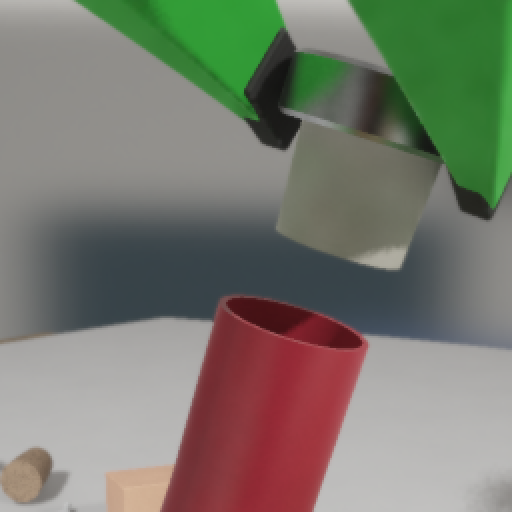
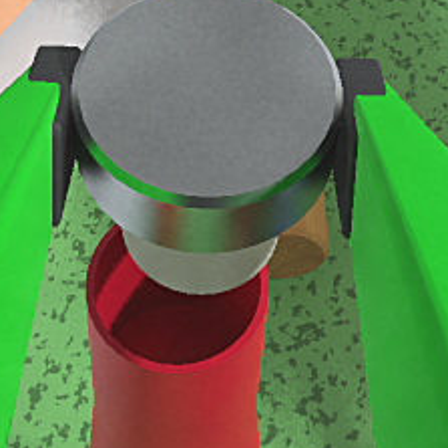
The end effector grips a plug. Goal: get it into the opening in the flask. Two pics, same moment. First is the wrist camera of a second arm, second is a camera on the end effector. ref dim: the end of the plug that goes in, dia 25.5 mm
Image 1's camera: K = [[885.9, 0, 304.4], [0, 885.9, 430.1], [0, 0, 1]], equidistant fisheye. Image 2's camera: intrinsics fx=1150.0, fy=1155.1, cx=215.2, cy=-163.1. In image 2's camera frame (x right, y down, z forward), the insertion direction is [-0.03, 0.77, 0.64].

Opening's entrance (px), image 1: (294, 321)
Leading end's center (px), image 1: (338, 246)
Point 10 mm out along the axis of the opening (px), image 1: (310, 270)
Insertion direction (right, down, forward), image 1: [-0.29, 0.90, 0.33]
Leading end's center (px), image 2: (200, 219)
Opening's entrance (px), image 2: (177, 281)
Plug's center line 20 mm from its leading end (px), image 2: (204, 138)
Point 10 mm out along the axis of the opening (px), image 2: (178, 247)
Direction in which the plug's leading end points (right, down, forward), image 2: [-0.04, 0.76, 0.64]
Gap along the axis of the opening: 15.8 mm
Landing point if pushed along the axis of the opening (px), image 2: (198, 275)
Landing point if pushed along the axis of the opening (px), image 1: (312, 327)

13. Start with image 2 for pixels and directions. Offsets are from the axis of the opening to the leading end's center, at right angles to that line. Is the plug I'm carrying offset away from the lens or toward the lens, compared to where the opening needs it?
It's offset away from the lens.

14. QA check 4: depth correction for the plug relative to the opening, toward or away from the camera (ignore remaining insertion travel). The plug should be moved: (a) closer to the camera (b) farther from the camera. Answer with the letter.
a

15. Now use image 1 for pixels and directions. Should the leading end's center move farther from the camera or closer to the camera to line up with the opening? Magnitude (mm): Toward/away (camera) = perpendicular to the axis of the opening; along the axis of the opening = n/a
0.2 mm farther
